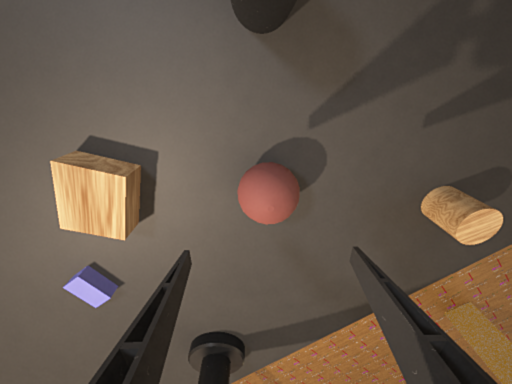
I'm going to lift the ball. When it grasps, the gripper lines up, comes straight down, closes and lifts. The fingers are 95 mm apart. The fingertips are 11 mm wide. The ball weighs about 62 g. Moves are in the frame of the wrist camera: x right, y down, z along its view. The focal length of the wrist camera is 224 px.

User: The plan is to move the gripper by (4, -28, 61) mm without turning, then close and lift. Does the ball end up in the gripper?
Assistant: No

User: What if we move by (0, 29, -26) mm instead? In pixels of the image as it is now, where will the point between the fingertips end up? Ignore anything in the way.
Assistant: (274, 331)

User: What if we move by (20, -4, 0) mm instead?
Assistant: (305, 248)
